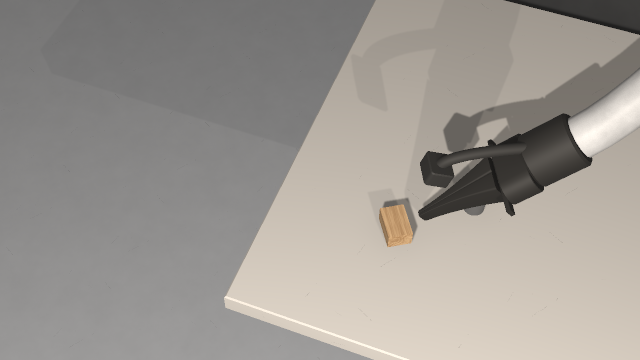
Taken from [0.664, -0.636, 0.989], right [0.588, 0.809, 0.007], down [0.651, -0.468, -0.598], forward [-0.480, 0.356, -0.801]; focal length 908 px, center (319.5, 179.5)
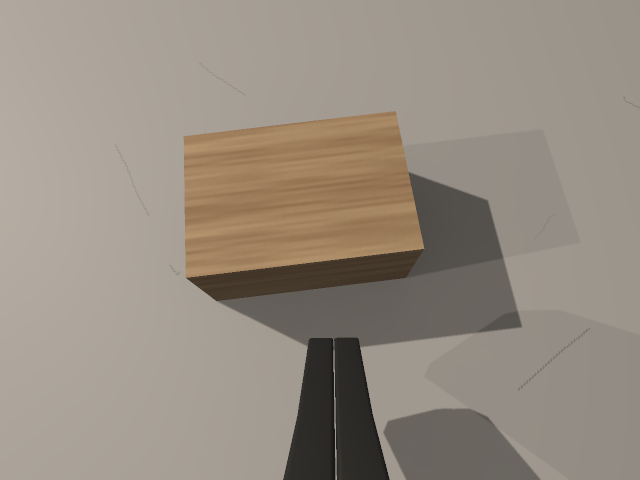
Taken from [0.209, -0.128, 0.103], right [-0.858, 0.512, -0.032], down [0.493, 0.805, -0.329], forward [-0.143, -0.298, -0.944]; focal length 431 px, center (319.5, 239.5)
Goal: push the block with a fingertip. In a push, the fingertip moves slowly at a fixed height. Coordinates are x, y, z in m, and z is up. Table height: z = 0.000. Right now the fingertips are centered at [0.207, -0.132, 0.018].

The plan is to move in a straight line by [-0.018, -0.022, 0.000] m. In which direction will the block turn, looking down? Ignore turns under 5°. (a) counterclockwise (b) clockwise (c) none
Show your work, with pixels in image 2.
The push goes from [334, 362] to [349, 222].
In image 2, it goes mostly up.
The center of mass is at [301, 211]. Projected to the push's height, it's at [298, 198].
The push's line passes right of the center of mass.
Pushing up, right of the center of mass, turns it counterclockwise.
Answer: a
